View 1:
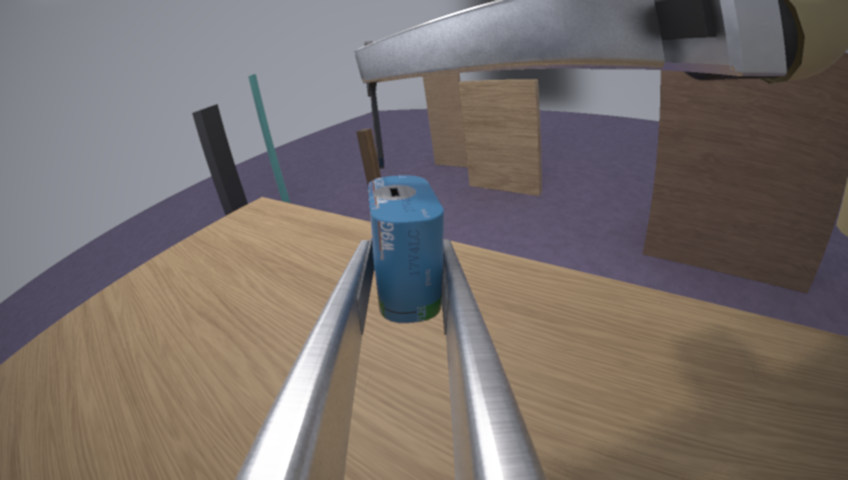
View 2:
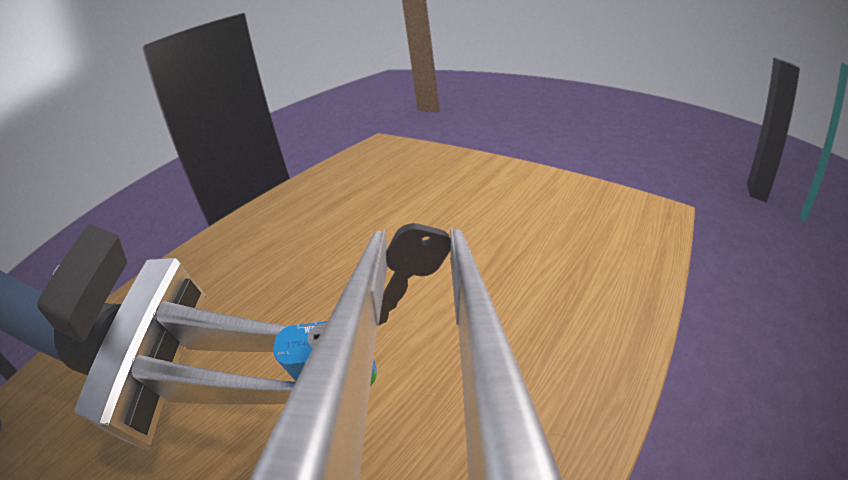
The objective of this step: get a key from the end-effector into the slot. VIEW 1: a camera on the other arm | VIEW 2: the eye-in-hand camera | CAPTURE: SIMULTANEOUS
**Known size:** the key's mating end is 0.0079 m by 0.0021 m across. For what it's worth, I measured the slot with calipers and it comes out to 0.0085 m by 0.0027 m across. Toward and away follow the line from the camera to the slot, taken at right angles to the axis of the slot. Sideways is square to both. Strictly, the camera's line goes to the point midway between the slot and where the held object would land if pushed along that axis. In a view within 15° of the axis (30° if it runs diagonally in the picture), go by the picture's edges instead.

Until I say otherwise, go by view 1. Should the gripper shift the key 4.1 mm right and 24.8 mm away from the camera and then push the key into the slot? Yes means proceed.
No. That move goes the wrong way. Swing the key's tail end 5 deg right and 30 deg toward the camera, pivoting on its tip. Move the key 4.1 mm right and 24.8 mm toward the camera. Then slide it straight in.
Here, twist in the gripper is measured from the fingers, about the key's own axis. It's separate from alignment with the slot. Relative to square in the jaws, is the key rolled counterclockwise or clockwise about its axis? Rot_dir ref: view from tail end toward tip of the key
Counterclockwise
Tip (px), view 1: (381, 168)
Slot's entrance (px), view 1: (394, 192)
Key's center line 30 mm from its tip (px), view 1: (373, 98)
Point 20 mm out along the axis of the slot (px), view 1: (392, 130)
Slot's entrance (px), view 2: (322, 336)
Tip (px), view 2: (377, 323)
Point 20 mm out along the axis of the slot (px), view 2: (307, 310)
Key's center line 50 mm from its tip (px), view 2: (425, 238)
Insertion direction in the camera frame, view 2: [0.10, 0.72, 0.69]
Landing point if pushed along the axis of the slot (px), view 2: (377, 324)
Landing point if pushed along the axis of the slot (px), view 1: (381, 170)
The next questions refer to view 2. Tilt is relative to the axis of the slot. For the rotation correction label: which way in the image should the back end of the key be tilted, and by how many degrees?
Left, 29°
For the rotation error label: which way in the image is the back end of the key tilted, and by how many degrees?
Right, 29°
